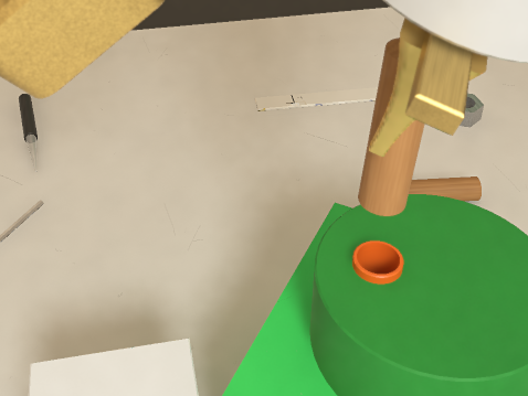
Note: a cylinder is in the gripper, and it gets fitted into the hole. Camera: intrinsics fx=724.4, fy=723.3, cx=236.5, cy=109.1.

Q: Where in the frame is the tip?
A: [381, 199]
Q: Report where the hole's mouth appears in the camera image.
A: [378, 258]
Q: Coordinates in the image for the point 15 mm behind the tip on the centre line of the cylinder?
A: [389, 164]
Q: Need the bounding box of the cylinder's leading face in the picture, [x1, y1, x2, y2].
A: [358, 184, 405, 216]
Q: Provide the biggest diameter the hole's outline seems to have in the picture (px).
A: 44
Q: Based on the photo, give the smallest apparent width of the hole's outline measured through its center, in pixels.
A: 31
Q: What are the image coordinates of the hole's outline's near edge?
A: [376, 273]
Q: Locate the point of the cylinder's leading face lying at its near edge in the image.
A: [379, 215]
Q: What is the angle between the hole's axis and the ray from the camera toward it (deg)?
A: 45
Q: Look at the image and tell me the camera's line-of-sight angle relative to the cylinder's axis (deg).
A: 50
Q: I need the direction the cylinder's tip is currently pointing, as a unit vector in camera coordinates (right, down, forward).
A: [-0.04, 0.82, 0.56]
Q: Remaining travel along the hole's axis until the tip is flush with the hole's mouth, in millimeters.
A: 38.5 mm
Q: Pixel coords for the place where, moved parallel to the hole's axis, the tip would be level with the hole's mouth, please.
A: [370, 280]
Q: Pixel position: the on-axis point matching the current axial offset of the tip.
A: [389, 178]
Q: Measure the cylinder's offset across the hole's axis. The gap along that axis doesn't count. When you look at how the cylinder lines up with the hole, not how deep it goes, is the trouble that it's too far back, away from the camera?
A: No
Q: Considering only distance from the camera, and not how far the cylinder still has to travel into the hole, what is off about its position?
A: It is too close to the camera
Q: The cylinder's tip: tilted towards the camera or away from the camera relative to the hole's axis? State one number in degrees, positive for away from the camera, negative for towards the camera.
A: -1
